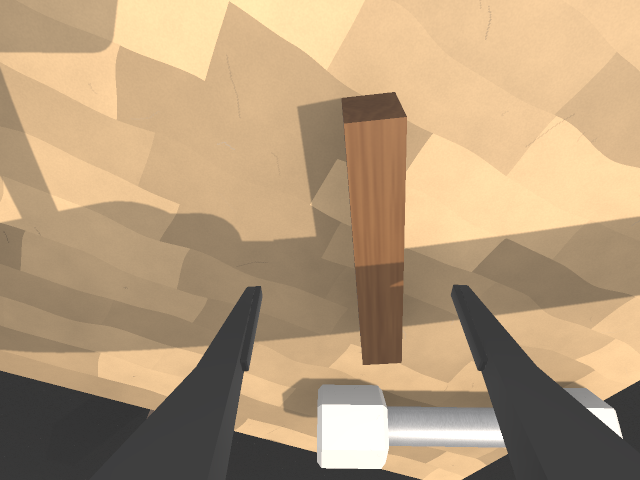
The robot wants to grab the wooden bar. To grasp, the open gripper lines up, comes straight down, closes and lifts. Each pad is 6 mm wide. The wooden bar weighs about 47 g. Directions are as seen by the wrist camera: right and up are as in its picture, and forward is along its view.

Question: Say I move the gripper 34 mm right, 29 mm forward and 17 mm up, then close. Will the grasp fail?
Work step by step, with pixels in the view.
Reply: Open fingertips: (344, 245) and (504, 244)
Their height above the table: 11 mm
Way in: clear.
The fingers overlap it by 17 mm from their tips.
Width at the pads: 21 mm
Once gripped, the pads press on it head-on.
Weight: about 47 g
Center of mass: (376, 251), 2 mm horizontally from the middle of where it's gripped
The pads can hold that.
Answer: No.

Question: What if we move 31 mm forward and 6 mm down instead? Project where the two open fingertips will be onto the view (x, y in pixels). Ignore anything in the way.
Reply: (271, 295) and (428, 293)

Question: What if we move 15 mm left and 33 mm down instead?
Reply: (222, 374) and (411, 374)

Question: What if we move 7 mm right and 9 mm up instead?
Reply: (279, 268) and (469, 266)

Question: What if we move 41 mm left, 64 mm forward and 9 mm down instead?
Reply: (205, 291) and (337, 290)
